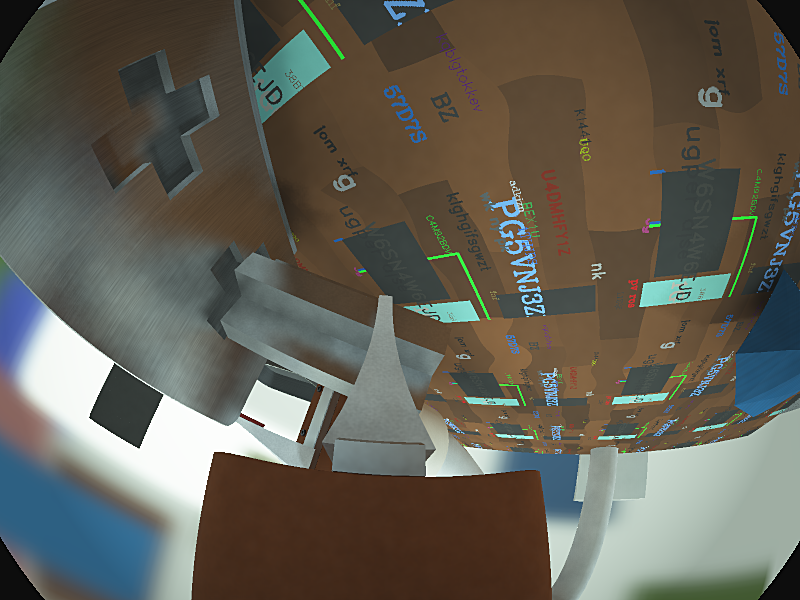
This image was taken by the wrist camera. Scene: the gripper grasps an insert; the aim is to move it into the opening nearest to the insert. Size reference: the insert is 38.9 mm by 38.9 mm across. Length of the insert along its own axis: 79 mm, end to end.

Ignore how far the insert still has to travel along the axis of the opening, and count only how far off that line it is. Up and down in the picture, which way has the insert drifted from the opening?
Down
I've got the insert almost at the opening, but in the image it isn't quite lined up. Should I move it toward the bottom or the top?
top
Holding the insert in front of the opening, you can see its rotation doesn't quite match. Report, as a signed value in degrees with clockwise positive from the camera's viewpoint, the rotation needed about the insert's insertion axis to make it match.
-10 degrees
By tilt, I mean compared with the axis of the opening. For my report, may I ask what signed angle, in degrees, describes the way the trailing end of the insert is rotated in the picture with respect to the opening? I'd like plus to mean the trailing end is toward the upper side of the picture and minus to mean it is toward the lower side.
-5°
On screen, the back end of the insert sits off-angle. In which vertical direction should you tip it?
Up
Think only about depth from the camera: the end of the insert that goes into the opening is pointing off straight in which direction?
Toward the camera
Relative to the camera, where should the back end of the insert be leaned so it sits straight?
Toward the camera
